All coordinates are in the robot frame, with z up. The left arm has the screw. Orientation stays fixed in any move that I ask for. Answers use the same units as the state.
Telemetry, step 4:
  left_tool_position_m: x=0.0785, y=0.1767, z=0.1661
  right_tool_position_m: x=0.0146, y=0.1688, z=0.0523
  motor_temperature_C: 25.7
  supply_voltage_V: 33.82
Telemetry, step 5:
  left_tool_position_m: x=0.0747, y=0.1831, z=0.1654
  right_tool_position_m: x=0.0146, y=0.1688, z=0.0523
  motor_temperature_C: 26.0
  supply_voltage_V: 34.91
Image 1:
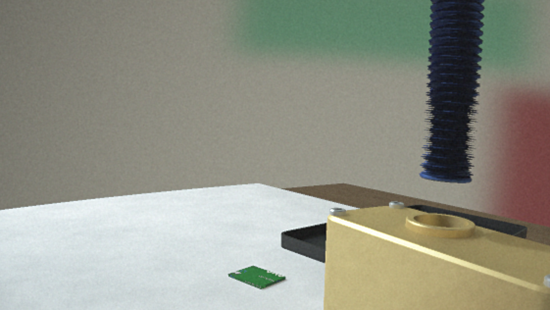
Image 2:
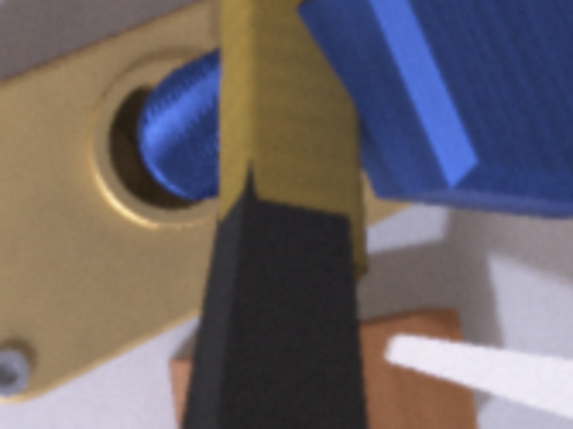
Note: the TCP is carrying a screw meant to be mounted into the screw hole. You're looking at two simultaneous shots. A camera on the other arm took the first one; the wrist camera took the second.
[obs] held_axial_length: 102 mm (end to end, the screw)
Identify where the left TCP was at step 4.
x=0.0785, y=0.1767, z=0.1661
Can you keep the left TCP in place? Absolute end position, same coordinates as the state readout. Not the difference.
x=0.0747, y=0.1831, z=0.1654
